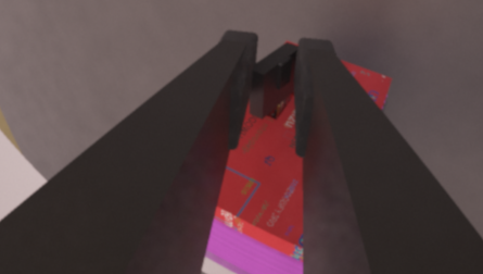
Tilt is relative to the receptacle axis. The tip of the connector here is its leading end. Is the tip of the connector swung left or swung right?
It's swung right.
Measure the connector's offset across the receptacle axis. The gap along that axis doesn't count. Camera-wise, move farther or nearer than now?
Farther
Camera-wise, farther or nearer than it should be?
Nearer
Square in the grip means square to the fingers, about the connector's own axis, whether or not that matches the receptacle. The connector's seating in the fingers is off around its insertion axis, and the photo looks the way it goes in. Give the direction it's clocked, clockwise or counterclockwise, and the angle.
clockwise, 29°
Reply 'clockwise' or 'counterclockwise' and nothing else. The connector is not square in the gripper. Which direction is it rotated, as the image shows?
clockwise
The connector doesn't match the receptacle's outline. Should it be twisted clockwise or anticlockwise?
anticlockwise
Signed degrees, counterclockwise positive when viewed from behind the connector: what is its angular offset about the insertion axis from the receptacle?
-7
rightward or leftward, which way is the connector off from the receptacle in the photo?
leftward
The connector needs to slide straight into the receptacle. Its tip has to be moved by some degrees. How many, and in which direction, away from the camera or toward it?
9 degrees, away from the camera.
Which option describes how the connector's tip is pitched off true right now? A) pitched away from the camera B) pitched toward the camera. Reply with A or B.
B
